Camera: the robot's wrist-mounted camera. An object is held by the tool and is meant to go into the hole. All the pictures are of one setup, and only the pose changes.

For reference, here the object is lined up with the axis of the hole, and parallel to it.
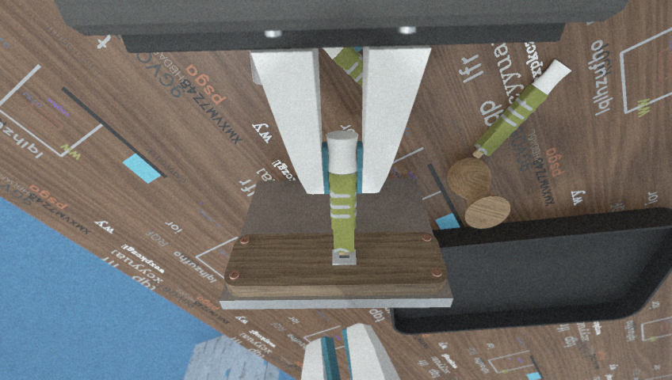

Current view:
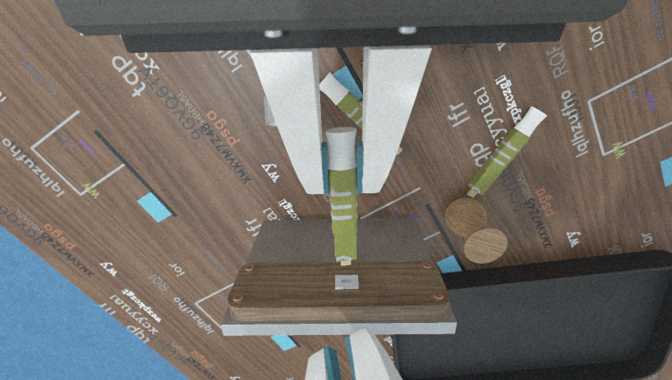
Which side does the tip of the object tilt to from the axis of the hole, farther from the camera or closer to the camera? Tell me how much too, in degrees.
Farther, 3°
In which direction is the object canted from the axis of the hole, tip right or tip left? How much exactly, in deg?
Right, 1°
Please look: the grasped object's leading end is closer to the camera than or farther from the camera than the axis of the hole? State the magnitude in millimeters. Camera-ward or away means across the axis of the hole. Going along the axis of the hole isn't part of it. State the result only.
Closer, 4 mm
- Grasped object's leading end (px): x=345, y=263

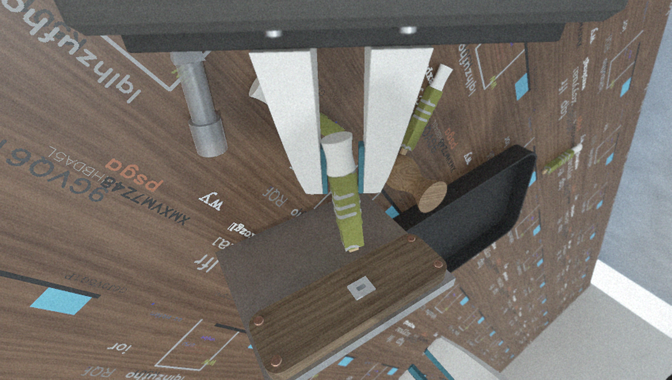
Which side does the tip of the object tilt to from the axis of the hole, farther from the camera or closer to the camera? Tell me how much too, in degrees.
Farther, 2°
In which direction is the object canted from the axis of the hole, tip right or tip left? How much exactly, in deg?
Right, 4°
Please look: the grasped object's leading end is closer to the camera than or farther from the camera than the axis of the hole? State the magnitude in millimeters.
Farther, 8 mm
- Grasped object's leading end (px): x=353, y=249

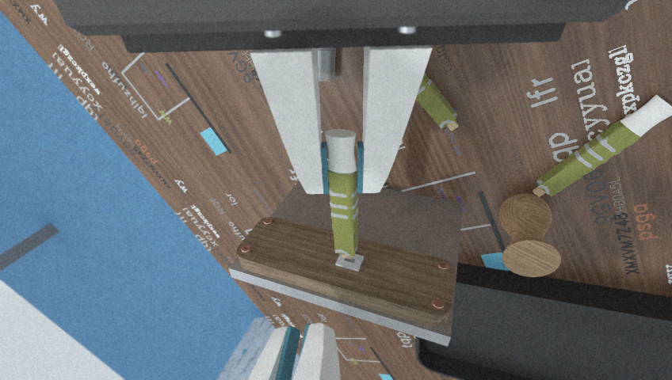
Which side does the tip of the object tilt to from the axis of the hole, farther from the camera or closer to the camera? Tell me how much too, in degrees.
Closer, 1°
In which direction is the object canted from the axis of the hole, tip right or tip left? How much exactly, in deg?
Right, 3°
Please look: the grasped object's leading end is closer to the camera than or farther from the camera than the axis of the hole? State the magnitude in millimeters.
Farther, 1 mm
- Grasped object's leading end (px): x=347, y=256

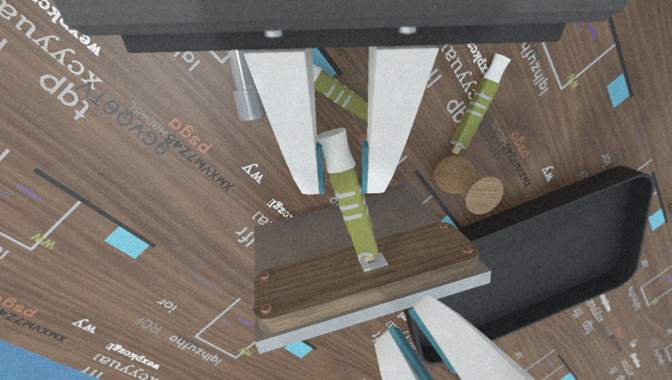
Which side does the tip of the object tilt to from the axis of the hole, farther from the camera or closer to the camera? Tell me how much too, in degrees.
Farther, 3°
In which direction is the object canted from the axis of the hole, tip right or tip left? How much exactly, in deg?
Right, 7°
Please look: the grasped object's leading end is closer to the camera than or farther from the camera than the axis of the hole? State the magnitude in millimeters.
Closer, 1 mm
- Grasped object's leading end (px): x=370, y=259

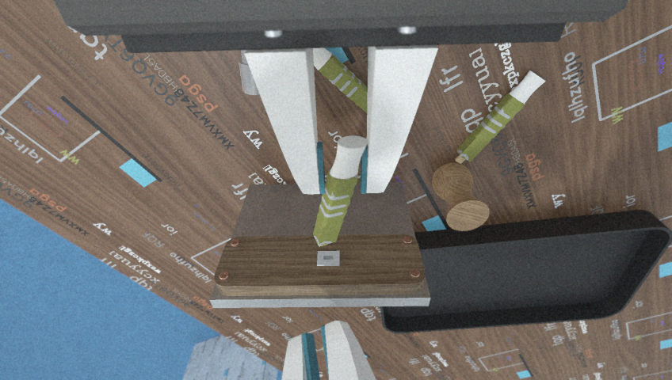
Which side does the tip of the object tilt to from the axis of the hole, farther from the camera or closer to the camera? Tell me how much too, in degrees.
Farther, 9°
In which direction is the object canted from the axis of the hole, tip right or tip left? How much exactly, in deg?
Left, 12°
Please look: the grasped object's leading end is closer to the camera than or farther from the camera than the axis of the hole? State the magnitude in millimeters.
0 mm
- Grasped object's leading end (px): x=322, y=243

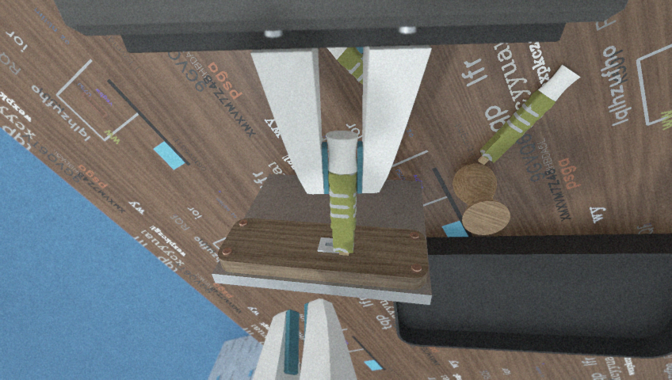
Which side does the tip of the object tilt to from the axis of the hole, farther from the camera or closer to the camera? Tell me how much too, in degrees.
Farther, 3°
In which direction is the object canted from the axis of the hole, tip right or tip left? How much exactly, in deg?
Left, 1°
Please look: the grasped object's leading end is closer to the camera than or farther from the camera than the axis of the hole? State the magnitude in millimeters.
Closer, 8 mm
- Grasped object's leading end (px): x=344, y=253

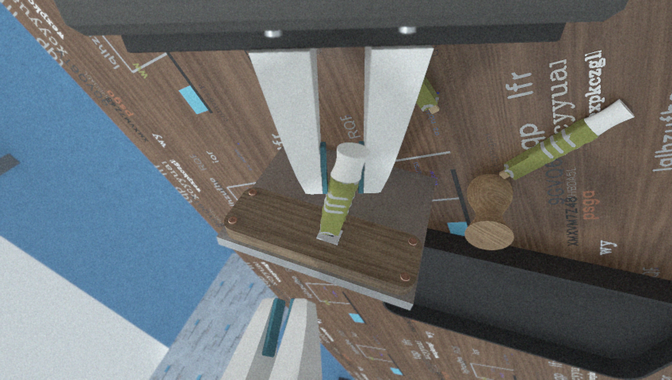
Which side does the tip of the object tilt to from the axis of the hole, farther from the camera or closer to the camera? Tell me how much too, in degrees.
Farther, 9°
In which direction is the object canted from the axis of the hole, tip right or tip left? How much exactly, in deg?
Left, 6°
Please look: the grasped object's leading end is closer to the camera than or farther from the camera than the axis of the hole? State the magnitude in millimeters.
Closer, 3 mm
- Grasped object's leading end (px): x=328, y=232
